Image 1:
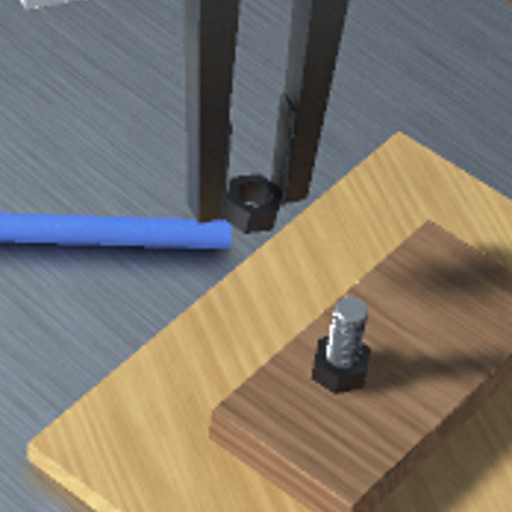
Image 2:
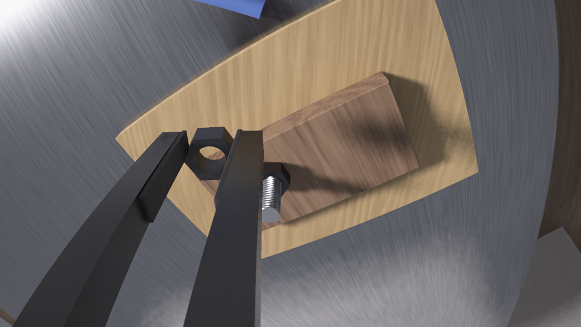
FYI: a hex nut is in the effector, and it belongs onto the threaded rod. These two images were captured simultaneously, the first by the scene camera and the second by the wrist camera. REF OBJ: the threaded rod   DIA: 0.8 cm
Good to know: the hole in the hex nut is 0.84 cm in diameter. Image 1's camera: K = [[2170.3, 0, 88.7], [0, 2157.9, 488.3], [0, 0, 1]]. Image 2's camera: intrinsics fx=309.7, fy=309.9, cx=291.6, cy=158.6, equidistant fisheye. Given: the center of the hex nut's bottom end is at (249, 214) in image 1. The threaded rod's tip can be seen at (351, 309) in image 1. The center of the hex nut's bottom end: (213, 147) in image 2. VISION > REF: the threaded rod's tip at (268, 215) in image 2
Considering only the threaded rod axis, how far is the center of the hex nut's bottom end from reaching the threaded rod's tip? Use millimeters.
5 mm
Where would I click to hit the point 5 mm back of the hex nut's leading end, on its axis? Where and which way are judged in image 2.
(211, 156)
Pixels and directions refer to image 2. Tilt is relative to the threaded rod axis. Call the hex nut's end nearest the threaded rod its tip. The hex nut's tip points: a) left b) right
a
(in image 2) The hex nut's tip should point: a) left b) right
b
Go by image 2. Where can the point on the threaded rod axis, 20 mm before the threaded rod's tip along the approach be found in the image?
(265, 261)
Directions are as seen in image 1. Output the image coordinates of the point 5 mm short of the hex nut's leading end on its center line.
(253, 199)
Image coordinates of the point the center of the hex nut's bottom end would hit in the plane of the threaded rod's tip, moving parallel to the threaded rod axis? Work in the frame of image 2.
(216, 138)
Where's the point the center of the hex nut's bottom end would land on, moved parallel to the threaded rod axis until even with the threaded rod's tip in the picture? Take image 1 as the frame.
(247, 228)
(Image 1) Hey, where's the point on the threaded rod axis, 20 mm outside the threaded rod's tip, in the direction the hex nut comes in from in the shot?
(363, 251)
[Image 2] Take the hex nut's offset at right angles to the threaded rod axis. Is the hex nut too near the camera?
Yes
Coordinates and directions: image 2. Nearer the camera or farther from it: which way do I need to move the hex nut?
Farther from it.
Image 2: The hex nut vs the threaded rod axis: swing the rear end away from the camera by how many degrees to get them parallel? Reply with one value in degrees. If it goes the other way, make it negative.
3
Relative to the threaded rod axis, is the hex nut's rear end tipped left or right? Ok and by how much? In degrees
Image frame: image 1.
right, 5°
